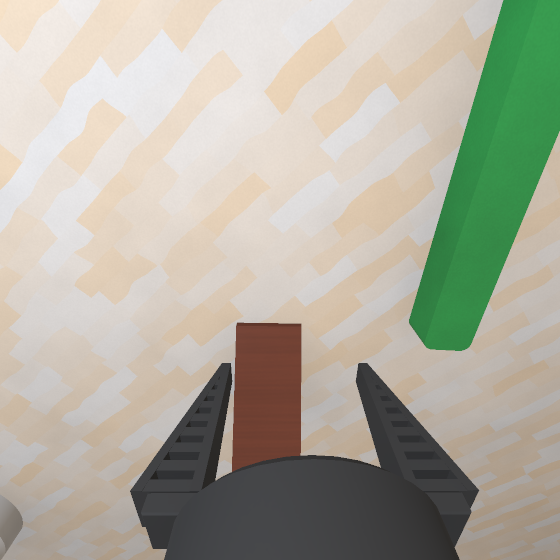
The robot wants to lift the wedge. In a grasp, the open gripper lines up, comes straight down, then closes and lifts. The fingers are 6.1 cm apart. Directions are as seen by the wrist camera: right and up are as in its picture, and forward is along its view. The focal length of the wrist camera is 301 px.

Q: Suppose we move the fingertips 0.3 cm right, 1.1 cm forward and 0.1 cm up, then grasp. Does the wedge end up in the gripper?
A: No
